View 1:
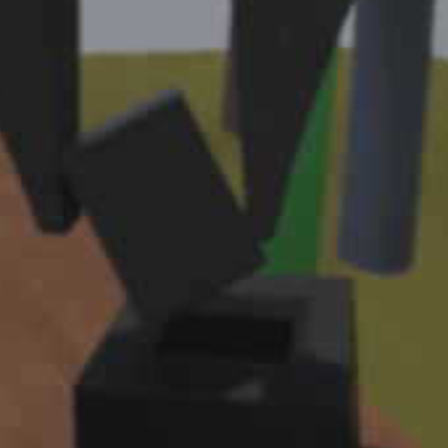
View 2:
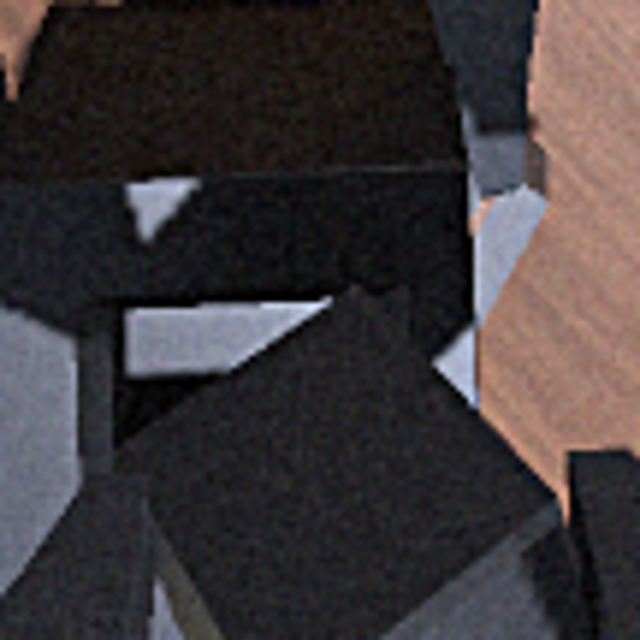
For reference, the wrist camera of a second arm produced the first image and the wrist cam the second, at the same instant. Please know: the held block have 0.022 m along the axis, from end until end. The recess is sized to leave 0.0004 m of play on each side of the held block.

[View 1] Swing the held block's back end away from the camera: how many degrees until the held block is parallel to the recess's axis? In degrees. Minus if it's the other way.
-5

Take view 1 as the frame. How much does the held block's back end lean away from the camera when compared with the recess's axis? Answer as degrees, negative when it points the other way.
5

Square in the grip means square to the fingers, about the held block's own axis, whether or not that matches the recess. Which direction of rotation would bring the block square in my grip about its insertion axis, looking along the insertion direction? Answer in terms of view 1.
Clockwise

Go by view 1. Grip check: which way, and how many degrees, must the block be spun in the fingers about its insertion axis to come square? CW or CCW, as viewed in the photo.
CW 17°

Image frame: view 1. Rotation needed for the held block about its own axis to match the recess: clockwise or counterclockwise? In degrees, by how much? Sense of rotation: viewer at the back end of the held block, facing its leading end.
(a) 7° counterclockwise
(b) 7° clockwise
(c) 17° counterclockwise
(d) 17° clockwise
d

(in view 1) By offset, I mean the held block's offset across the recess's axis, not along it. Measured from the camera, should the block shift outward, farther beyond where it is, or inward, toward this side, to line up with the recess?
Outward

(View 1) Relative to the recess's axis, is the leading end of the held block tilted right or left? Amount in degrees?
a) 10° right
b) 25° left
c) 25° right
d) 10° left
c

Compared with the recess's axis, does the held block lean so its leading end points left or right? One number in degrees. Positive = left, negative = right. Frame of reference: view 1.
-25
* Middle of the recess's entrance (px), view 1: (223, 323)
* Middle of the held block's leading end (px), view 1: (206, 283)
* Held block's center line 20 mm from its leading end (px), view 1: (128, 133)
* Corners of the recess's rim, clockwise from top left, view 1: (169, 297), (294, 303), (286, 353), (146, 344)
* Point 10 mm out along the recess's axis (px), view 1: (220, 241)
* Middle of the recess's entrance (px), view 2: (245, 417)
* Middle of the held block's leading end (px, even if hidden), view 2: (264, 439)
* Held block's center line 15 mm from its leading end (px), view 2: (387, 611)
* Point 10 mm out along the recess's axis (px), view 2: (237, 536)
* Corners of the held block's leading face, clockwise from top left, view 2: (124, 445), (347, 293), (394, 434), (175, 595)
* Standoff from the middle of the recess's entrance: 6.0 mm
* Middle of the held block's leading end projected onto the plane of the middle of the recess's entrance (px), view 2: (267, 373)
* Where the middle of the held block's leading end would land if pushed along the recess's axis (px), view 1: (208, 333)
